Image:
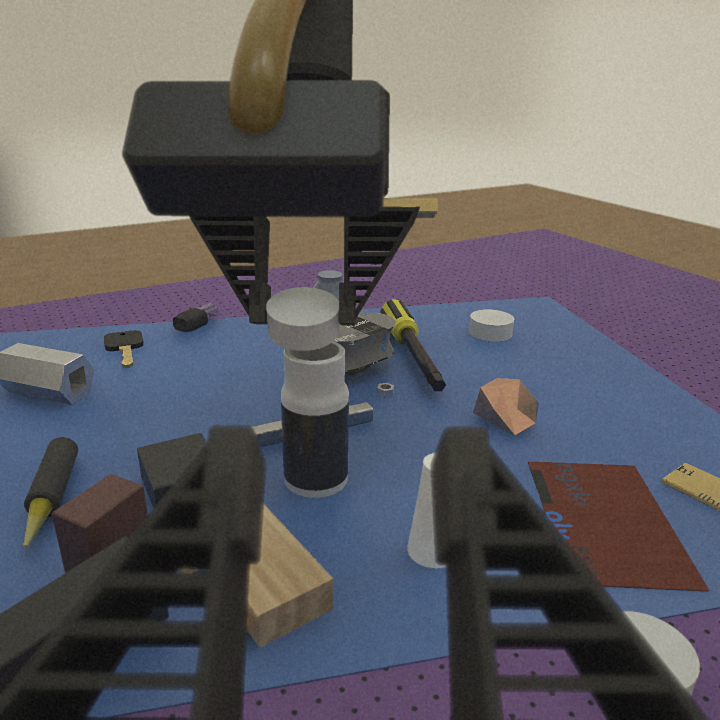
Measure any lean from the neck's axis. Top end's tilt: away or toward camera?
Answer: toward
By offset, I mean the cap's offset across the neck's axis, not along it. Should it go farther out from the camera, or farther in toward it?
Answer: Farther in toward the camera, 5.8 mm.
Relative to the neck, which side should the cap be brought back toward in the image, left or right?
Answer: Right
